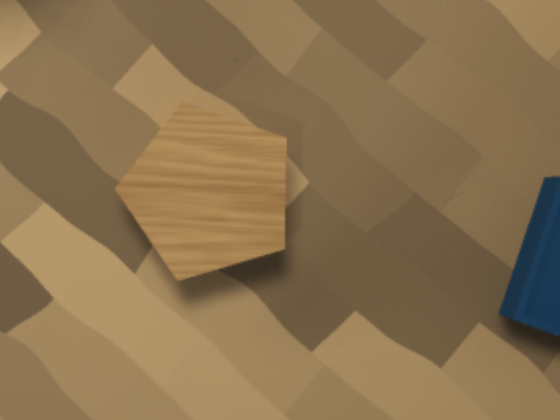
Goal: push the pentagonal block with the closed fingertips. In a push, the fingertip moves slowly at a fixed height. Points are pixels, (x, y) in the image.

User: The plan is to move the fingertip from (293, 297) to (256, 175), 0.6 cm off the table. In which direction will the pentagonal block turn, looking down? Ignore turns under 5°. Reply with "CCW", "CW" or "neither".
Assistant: CCW

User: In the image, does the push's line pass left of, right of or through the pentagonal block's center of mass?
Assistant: Right of it
